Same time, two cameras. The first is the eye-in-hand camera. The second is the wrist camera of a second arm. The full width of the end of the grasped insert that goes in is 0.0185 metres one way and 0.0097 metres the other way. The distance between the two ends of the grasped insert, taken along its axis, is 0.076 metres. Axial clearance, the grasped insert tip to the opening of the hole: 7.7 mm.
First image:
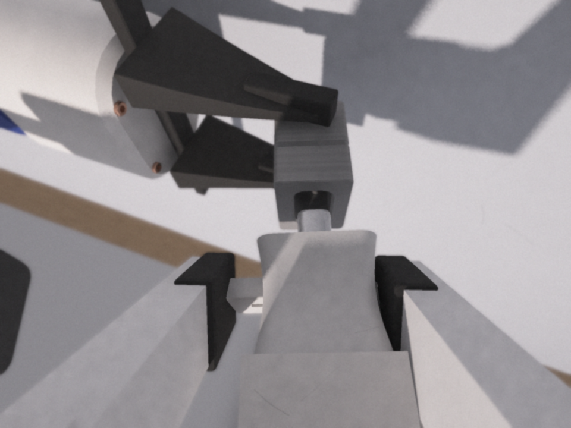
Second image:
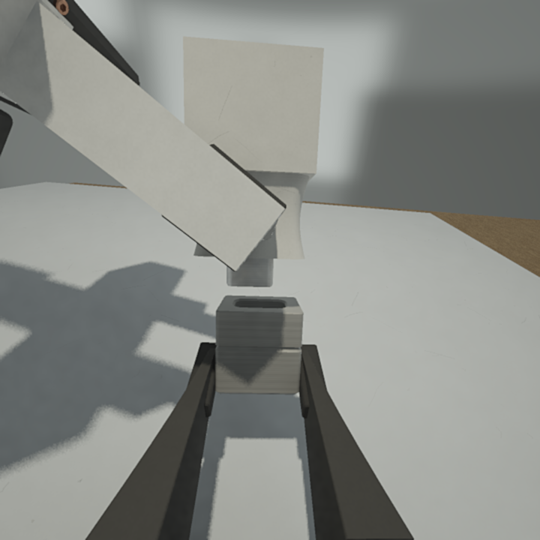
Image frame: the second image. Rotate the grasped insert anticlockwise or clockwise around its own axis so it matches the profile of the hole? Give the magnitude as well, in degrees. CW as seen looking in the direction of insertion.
clockwise, 2°

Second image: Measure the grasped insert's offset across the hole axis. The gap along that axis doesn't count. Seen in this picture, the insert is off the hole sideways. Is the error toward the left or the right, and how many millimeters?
Toward the left, 4.5 mm

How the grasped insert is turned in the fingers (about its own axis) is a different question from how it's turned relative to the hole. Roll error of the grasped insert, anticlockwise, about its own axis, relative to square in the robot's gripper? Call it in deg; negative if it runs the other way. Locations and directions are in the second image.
1

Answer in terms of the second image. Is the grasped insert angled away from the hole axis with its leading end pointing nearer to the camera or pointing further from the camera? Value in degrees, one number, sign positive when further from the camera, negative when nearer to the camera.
0

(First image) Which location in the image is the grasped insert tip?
(313, 223)

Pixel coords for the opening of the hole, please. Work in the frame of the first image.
(312, 208)

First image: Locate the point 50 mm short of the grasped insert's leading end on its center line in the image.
(323, 405)

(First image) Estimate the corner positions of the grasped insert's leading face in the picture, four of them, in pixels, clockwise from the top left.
(297, 210), (329, 208), (327, 234), (299, 235)

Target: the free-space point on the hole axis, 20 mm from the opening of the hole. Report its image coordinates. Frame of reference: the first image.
(315, 265)

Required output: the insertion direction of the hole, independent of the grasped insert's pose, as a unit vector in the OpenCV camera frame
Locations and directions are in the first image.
[-0.01, -0.88, 0.48]

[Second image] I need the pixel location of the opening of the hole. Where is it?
(260, 303)

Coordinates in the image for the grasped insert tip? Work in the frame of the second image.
(249, 284)

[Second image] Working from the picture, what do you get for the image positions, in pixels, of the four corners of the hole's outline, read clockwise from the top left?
(236, 298), (284, 299), (286, 308), (233, 306)

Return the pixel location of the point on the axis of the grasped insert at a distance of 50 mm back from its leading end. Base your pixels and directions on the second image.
(253, 154)

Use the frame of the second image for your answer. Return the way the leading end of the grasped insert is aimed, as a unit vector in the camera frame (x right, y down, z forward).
[-0.04, 0.99, 0.14]

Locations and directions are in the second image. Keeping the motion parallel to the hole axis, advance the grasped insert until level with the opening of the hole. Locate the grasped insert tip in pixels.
(249, 302)

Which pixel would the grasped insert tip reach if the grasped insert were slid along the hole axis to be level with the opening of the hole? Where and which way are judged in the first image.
(312, 201)
